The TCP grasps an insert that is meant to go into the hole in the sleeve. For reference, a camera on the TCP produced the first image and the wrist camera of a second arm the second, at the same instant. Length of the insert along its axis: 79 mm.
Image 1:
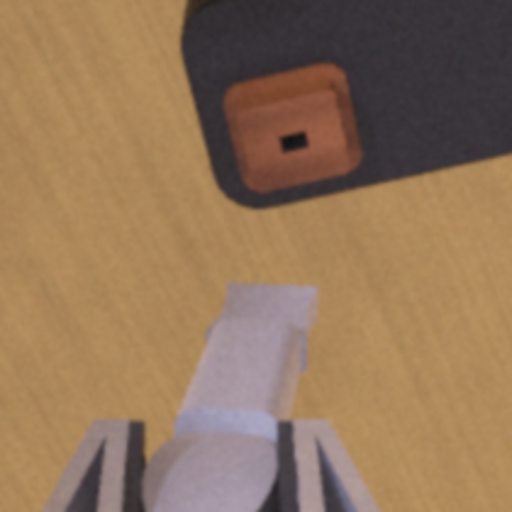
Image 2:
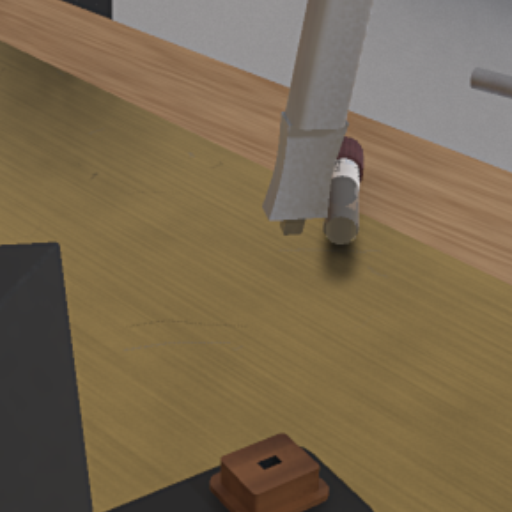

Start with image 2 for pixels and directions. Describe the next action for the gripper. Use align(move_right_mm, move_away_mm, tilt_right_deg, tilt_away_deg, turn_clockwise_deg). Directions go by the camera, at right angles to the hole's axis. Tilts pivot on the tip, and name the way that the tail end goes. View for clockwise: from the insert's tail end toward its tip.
align(-2.8, -2.5, -9, 8, -14)

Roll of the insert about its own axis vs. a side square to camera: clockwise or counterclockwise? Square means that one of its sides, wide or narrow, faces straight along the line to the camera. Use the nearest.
Counterclockwise

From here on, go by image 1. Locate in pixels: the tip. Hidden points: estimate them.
(274, 292)

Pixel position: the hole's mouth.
(294, 142)

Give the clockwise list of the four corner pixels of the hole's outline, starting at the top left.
(278, 136), (305, 130), (309, 147), (282, 153)

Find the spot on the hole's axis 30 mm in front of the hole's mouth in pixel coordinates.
(298, 219)

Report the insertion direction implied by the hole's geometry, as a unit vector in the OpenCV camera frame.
[0.02, -0.51, 0.86]

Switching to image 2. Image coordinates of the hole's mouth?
(269, 462)

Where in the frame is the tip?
(290, 231)

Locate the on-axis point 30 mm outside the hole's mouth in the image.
(272, 332)

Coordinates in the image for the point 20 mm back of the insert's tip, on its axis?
(310, 141)

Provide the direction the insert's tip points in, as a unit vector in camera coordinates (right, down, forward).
[-0.22, 0.84, 0.49]

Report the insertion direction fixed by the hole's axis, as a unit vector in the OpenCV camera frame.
[-0.07, 0.92, 0.40]

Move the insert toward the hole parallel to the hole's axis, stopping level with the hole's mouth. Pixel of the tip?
(284, 454)

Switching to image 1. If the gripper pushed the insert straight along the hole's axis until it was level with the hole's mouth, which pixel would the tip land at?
(271, 150)
